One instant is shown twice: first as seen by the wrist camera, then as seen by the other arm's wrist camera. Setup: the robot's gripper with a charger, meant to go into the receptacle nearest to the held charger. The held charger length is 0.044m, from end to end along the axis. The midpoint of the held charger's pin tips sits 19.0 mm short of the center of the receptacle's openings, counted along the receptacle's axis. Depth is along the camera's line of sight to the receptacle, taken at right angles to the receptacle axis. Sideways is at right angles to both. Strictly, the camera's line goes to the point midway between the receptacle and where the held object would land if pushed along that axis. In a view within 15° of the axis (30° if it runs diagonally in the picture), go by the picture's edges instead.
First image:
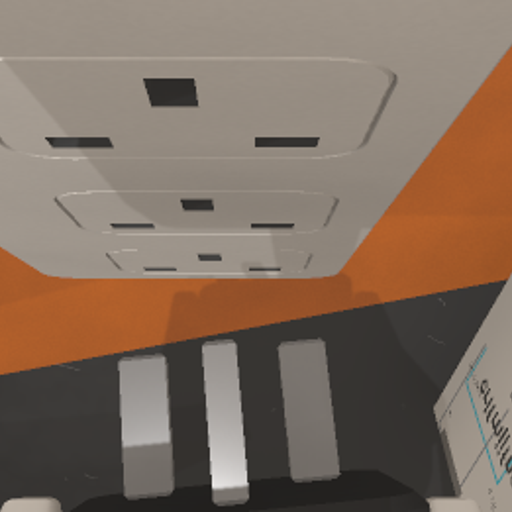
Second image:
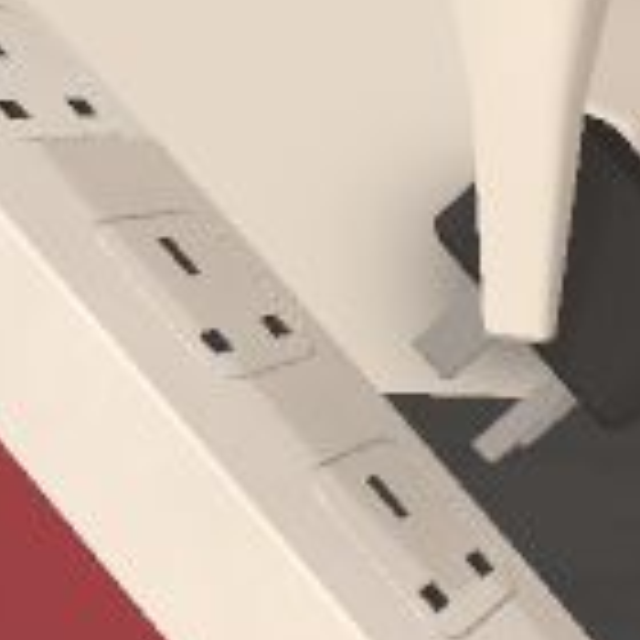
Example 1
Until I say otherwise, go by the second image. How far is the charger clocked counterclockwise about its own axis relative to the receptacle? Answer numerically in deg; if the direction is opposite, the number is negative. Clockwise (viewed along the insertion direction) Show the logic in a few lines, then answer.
Across its leading end, its midline runs from (413, 342) to (510, 454)
Matched to the receptacle, that would run from (413, 342) to (510, 454)
So it's rolled about 0°
So: 0

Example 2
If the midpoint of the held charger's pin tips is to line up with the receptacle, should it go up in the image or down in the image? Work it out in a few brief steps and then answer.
Leading end at (462, 398), receptacle at (418, 533)
Gap along the axis ≈ 19.0 mm
Pushed straight in, it lands at (379, 474)
Its miss has a component of 70.2 px up in the image
Scale that way ≈ 6.33 px/mm
Offset = 70.2 / 6.33 = 11.1 mm
So: Down

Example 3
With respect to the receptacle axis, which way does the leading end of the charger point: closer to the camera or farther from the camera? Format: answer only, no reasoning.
Closer
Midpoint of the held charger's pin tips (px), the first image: (220, 345)
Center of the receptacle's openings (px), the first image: (200, 215)
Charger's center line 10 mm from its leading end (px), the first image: (227, 428)
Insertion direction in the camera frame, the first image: [0.00, -0.93, 0.36]
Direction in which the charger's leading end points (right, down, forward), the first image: [-0.09, -0.93, 0.35]
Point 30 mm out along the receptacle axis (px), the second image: (554, 412)
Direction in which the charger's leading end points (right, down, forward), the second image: [-0.69, 0.59, 0.42]
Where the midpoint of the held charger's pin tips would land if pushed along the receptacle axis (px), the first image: (221, 199)
